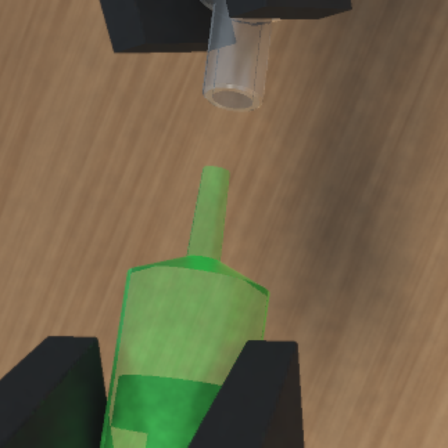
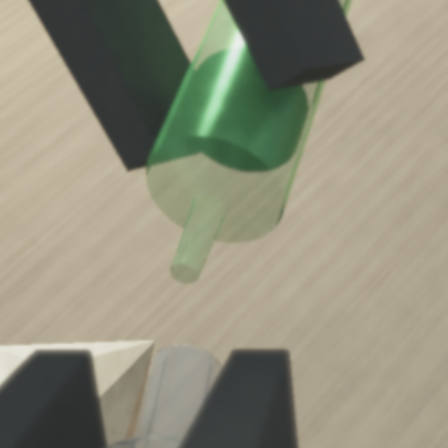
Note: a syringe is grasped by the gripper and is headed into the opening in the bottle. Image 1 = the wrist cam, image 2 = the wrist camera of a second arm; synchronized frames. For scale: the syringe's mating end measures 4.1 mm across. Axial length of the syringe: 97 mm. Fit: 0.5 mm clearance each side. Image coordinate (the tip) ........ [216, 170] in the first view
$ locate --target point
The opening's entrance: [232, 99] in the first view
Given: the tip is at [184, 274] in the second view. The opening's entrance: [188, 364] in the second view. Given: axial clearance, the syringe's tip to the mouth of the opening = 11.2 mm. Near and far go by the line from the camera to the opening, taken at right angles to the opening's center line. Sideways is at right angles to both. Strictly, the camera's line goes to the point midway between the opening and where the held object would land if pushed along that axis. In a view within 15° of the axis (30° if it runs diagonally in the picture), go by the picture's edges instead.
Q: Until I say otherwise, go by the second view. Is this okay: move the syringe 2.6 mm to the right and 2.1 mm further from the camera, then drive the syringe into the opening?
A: Not yet. Swing the syringe's tail end 6 degrees to the left, pivoting on its tip. Then make that move, and slide it straight in.
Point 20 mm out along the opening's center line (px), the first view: [215, 245]
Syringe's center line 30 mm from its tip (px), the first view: [181, 407]
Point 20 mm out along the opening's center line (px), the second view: [215, 236]
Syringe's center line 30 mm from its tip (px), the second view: [245, 113]
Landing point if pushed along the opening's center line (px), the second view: [167, 348]
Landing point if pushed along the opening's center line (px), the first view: [226, 88]
